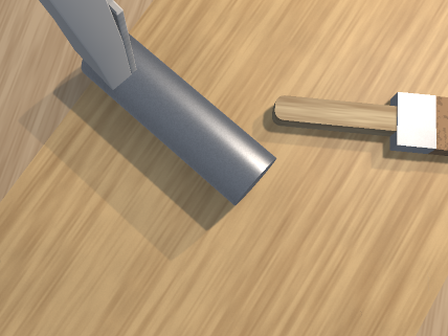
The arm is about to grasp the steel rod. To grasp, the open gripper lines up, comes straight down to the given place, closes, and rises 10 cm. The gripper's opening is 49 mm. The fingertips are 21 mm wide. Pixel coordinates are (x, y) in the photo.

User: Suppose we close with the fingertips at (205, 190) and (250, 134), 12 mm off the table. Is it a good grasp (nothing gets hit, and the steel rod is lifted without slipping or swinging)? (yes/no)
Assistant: no
